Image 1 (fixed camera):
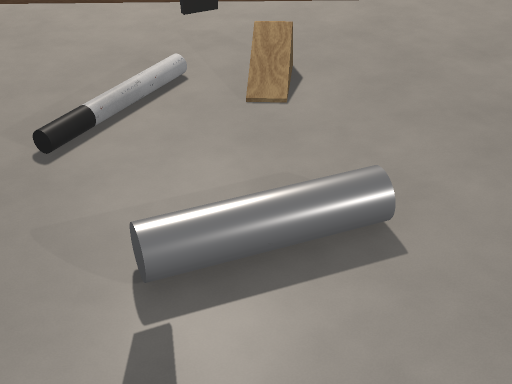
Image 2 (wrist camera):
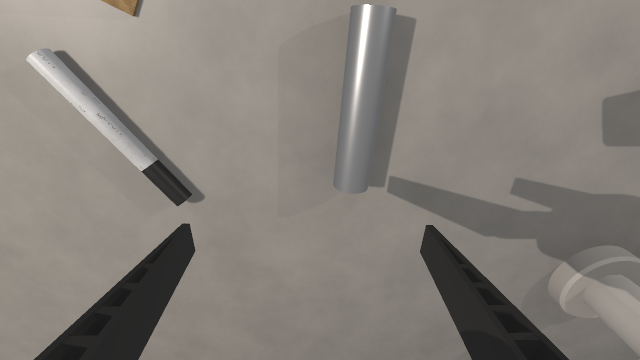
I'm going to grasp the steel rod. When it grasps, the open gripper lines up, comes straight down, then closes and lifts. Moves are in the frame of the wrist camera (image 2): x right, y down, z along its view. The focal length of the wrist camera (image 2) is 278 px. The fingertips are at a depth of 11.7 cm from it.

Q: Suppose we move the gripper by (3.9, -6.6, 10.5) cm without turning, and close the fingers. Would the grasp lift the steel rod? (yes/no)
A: yes

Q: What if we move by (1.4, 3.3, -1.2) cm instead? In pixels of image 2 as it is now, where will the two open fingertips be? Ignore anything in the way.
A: (214, 331) and (469, 330)

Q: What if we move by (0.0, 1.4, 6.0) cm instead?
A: (236, 240) and (388, 240)

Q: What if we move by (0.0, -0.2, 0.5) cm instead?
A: (197, 231) and (418, 233)

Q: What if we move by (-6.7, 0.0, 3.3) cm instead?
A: (94, 224) and (277, 226)
